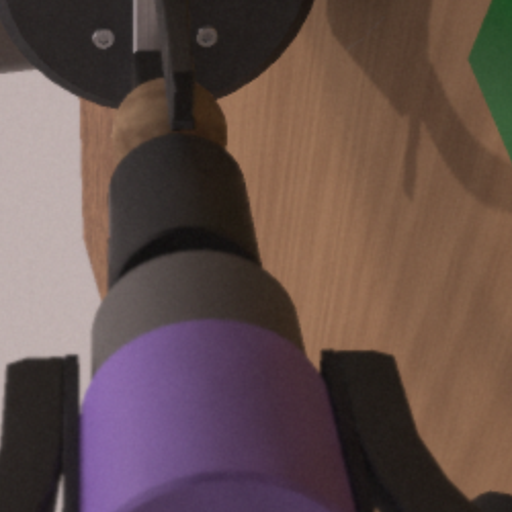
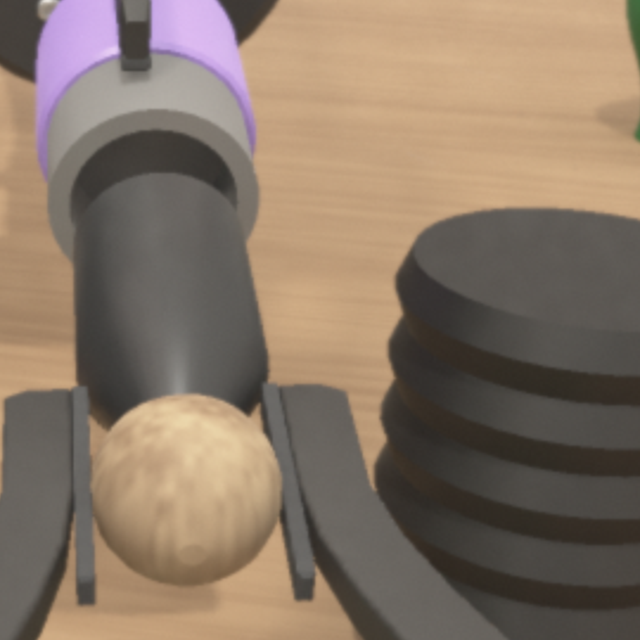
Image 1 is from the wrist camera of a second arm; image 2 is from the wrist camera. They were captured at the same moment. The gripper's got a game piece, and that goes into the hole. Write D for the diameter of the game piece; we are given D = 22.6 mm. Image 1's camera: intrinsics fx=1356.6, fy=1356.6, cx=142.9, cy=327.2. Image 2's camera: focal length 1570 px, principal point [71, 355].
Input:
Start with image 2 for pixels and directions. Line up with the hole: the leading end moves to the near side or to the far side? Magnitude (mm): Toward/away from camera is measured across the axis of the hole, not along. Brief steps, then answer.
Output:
Image 2: leading end at [158, 246], hole at [153, 204]
Image 1: leading end at [188, 293], hole at [195, 339]
Let g be the gap along the axis, d the offset away from image 2's camera, and s the offset to the right in image 2
s ≈ 0.0 mm
In image 2 it looks 5.5 mm out along the axis: 0.5 g + 0.86 d = 5.5
In image 1 it looks 6.7 mm out along the axis: 0.59 g - 0.18 d - 0.78 s = 6.7
Solving: g = 11.3 mm, d = -0.2 mm
Final answer: 0.2 mm to the far side
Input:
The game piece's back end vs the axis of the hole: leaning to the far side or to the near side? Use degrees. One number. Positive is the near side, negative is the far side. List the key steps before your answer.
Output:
Leading end at [158, 246]
50 mm back along its center line: [186, 495]
If it were straight, that would be at [187, 496]
The difference has a component of 1.3 px to the near side
At about 7.21 px/mm, that's 1.3 / 7.21 = 0.2 mm
Its back end leans asin(0.2 / 50) = 0° that way
Final answer: 0
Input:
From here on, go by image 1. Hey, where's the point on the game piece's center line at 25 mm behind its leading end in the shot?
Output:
[178, 206]
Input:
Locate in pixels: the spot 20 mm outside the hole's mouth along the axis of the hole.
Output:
[186, 261]
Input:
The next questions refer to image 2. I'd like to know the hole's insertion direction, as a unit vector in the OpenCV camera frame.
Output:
[-0.02, -0.58, 0.81]
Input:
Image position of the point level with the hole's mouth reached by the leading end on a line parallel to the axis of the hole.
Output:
[153, 203]
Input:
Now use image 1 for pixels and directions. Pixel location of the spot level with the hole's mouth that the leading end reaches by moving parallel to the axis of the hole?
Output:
[193, 339]
